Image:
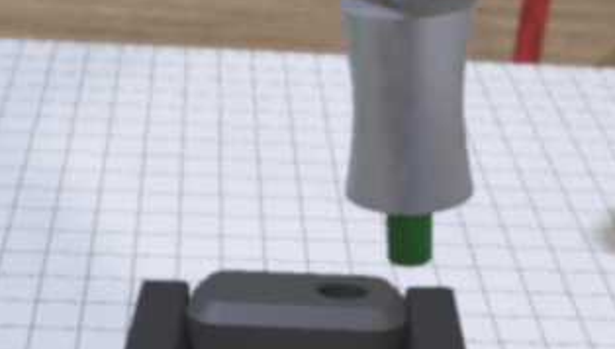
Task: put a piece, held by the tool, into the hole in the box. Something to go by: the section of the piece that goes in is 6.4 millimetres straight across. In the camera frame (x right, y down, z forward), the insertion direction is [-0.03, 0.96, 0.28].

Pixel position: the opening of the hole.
(343, 289)

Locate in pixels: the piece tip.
(409, 258)

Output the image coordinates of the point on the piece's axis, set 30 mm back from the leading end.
(407, 50)

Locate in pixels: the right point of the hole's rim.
(368, 290)

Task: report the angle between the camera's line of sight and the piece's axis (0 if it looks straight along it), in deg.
65°

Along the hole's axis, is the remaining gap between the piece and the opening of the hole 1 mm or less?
yes

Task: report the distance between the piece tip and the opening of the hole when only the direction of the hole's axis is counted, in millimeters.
0.7 mm

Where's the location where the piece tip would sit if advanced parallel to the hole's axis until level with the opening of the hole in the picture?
(409, 263)

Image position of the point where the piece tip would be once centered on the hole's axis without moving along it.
(343, 284)

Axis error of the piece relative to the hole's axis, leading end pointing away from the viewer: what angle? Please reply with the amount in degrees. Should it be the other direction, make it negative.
7

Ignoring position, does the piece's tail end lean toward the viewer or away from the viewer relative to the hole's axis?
toward

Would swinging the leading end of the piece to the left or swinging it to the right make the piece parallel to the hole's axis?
left

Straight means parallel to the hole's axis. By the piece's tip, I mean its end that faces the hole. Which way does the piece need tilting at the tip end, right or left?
Left

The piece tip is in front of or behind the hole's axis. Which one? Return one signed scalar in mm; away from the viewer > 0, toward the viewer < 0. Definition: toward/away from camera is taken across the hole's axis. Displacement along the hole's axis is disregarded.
12.7

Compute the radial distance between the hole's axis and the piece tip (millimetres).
15.5 mm
